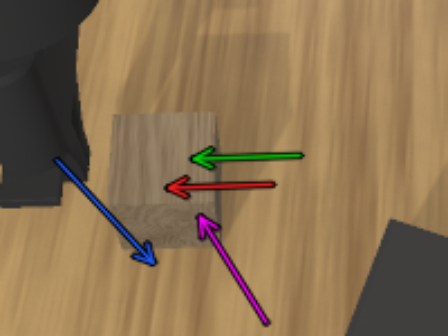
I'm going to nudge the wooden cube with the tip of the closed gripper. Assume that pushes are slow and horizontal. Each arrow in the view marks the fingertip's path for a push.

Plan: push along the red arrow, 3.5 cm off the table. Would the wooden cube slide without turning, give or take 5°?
No.
